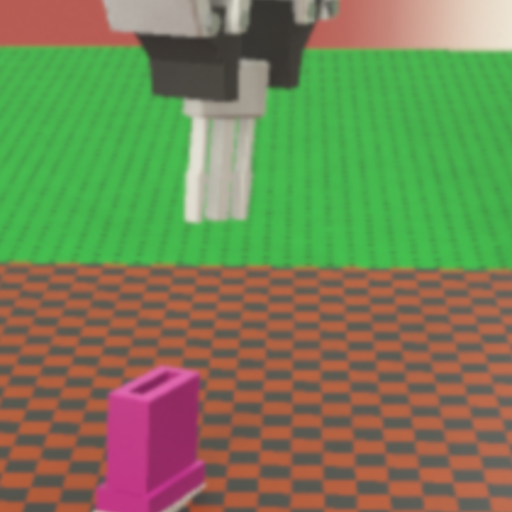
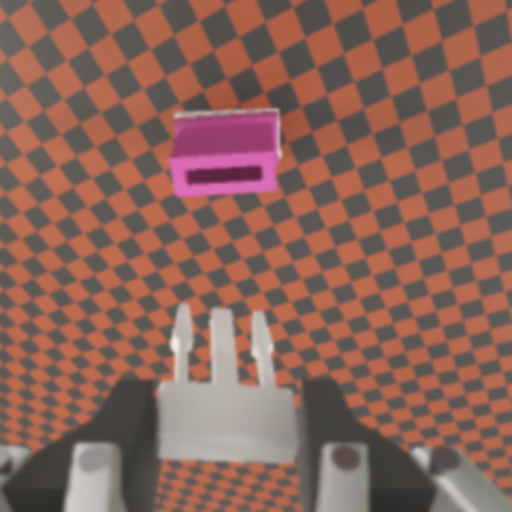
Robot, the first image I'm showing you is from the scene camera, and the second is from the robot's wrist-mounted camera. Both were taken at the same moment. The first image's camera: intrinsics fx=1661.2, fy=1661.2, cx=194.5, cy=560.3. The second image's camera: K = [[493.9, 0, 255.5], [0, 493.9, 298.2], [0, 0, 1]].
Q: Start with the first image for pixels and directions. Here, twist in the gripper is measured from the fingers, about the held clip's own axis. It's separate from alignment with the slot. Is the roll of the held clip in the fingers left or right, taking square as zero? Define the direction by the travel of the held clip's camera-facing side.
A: Left

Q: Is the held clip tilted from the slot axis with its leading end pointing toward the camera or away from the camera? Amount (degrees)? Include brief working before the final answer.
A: If it were straight, the held clip would be seen about 78° from end-on
It's seen about 84° from end-on
Its tail end leans 84 - 78 = 6° away from the camera, so its leading end points toward the camera
So: Toward, 6°

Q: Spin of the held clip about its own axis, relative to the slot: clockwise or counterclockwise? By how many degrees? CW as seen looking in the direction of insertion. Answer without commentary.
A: Clockwise, 15°

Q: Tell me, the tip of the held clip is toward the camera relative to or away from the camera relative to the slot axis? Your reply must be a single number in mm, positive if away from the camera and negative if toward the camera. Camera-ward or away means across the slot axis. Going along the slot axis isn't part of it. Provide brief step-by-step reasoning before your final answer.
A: The first image: leading end at (216, 219), slot at (155, 382)
The second image: leading end at (220, 314), slot at (223, 175)
Let g be the gap along the axis, d the offset away from the first image's camera, and s the offset to the right in the first image
s ≈ 15.2 mm
In the first image it looks 44.6 mm out along the axis: 0.96 g + 0.29 d = 44.6
In the second image it looks 3.9 mm across the axis (right is positive): 0.78 d + 0.62 s = 3.9
Solving: g = 48.6 mm, d = -7.1 mm
So: -7.1

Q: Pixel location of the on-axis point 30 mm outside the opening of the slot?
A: (158, 279)

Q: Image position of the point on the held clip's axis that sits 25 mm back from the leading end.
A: (223, 125)

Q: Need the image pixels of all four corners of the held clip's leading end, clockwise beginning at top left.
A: (184, 220), (234, 217), (246, 219), (196, 222)

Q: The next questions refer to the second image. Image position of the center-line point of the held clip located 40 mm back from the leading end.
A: (229, 443)

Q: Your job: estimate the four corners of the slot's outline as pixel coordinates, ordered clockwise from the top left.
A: (183, 169), (262, 164), (263, 180), (185, 185)

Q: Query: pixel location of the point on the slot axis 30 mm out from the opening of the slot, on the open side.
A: (217, 220)

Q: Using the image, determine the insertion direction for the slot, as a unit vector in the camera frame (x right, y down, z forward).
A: [0.00, -0.60, 0.80]

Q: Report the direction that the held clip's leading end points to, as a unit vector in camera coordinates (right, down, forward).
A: [-0.10, -0.59, 0.80]

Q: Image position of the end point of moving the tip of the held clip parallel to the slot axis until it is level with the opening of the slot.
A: (229, 222)

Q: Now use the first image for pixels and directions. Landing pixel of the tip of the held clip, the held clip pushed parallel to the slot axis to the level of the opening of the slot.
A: (208, 392)
